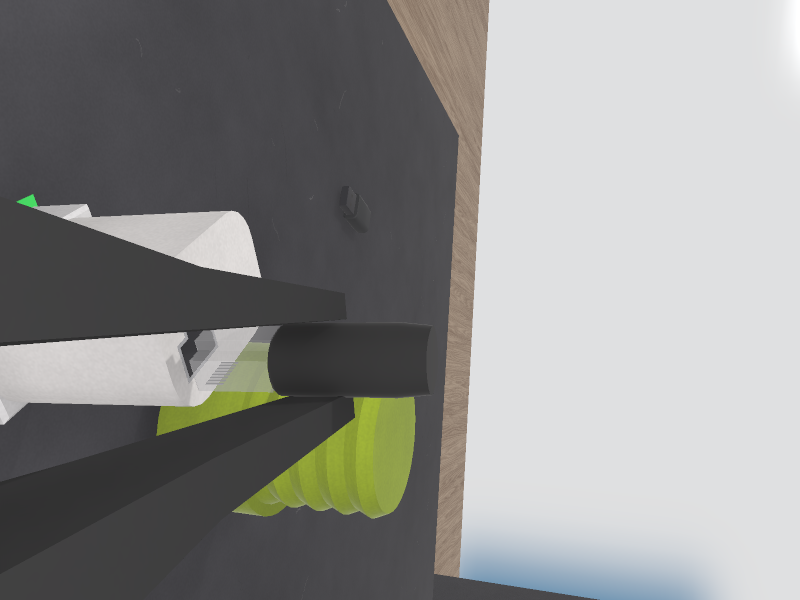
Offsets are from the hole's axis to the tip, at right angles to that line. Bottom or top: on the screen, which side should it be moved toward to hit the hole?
top
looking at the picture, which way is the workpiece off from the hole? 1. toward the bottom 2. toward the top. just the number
1
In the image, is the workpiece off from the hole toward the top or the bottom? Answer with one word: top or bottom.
bottom
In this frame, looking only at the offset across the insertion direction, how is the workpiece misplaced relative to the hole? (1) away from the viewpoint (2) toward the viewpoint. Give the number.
2
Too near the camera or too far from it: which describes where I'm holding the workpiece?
Too near the camera.
